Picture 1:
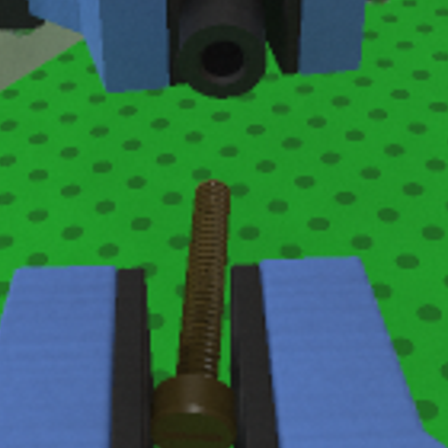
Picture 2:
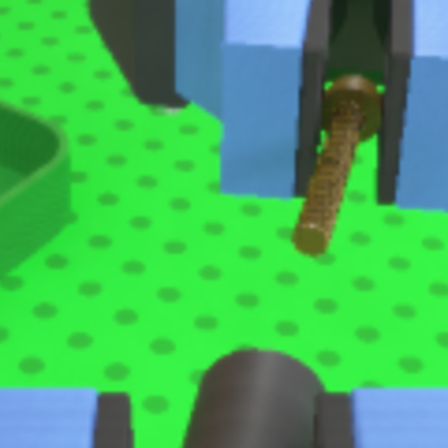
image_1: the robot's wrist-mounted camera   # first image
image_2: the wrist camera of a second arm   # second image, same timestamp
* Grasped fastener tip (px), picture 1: (213, 192)
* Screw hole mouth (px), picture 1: (222, 62)
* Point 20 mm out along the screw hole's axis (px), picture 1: (224, 163)
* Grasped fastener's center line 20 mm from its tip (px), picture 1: (200, 332)
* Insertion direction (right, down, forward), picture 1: [0.02, -0.65, 0.76]
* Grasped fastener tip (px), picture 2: (310, 241)
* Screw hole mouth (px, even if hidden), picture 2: (263, 400)
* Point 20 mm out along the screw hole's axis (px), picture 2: (291, 270)
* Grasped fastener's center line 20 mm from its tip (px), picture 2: (339, 148)
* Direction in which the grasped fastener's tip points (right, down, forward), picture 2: [-0.23, 0.56, -0.79]
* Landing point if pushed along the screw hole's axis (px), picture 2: (277, 400)
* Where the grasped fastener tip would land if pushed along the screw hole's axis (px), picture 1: (212, 61)

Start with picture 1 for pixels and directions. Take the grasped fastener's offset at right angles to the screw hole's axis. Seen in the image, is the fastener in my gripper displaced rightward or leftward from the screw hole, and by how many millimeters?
Leftward, 1 mm

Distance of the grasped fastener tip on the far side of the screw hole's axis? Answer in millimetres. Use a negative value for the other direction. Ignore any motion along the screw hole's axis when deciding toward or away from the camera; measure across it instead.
0

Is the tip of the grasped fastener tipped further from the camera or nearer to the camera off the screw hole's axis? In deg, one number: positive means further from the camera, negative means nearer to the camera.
0
